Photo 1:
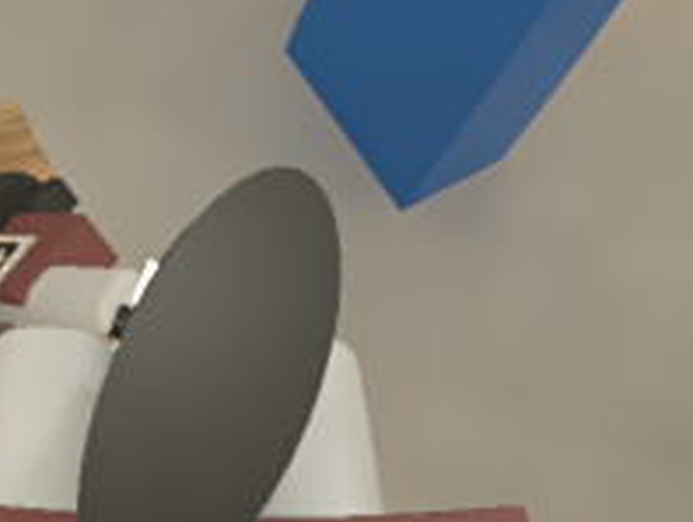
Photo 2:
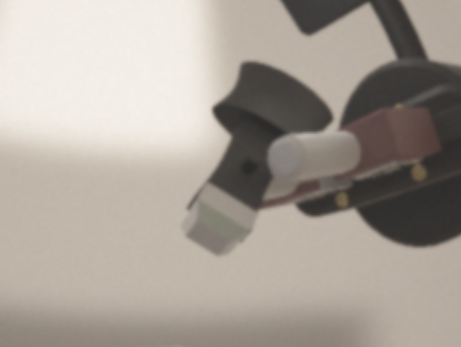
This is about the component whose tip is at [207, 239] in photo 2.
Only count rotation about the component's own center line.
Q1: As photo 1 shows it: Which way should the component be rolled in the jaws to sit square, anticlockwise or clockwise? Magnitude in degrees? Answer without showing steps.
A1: 19 deg anticlockwise
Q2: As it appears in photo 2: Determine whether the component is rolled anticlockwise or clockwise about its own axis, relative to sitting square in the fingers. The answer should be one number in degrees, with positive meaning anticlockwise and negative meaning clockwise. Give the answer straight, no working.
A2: 19
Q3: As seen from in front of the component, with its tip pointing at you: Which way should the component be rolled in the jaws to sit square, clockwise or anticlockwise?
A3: clockwise
